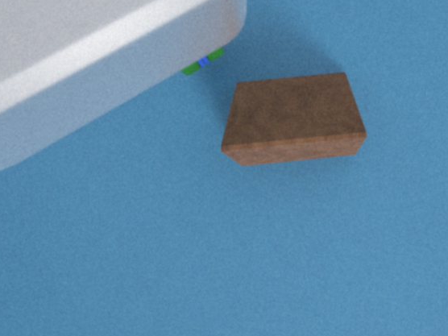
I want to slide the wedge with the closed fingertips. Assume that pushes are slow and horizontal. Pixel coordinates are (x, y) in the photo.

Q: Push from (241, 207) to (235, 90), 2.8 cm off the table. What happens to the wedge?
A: It slides, and turns clockwise by about 60° (seen from above).
